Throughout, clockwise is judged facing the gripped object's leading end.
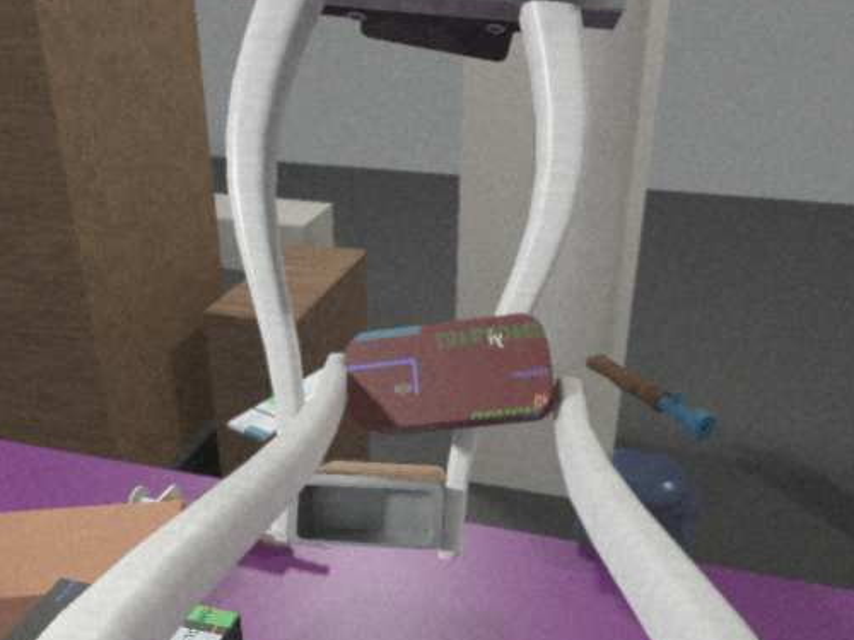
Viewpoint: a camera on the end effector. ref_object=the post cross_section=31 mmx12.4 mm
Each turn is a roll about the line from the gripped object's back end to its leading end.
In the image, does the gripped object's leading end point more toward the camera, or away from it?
away

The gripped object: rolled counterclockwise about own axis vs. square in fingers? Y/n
no
